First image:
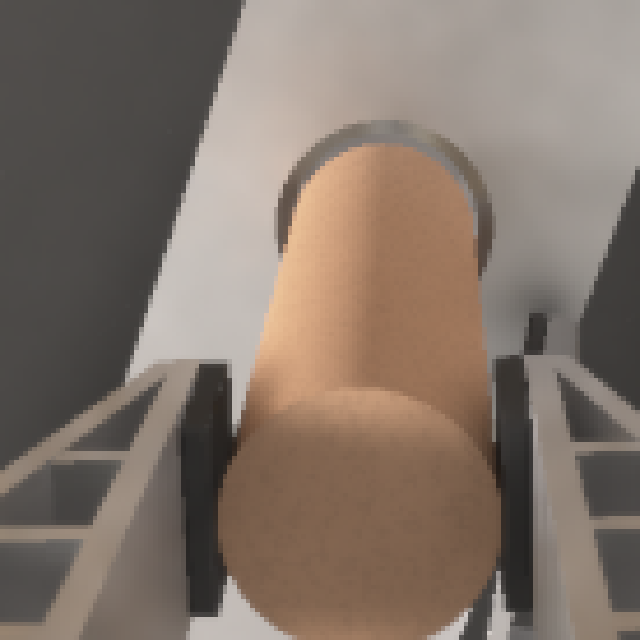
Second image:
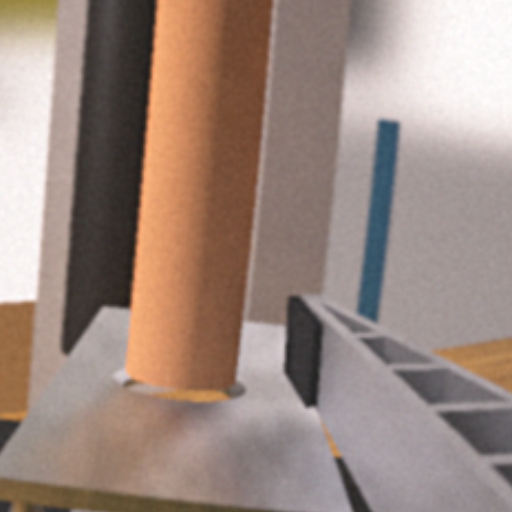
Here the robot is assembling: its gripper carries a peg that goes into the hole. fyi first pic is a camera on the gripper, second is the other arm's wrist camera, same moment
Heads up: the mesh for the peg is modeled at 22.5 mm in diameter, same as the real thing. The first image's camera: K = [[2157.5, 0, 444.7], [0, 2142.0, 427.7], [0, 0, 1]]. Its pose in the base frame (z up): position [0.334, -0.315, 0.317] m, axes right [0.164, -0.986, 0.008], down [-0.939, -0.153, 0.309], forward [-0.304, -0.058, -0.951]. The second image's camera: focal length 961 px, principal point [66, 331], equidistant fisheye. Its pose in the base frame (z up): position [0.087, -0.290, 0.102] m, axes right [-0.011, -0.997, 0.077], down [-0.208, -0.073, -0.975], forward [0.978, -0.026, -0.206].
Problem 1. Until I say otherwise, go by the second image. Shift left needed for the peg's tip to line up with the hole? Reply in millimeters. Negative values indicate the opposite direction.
0.0
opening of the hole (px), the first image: [384, 227]
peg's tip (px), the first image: [383, 232]
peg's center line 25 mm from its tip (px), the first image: [379, 281]
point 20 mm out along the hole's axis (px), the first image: [381, 265]
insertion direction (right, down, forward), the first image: [-0.01, -0.31, 0.95]
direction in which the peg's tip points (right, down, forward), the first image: [-0.01, -0.31, 0.95]
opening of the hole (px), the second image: [180, 382]
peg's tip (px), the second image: [180, 375]
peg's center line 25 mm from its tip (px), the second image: [193, 253]
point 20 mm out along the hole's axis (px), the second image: [190, 285]
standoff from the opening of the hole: 1.5 mm
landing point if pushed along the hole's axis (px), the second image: [179, 382]
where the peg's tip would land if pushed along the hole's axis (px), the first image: [383, 230]
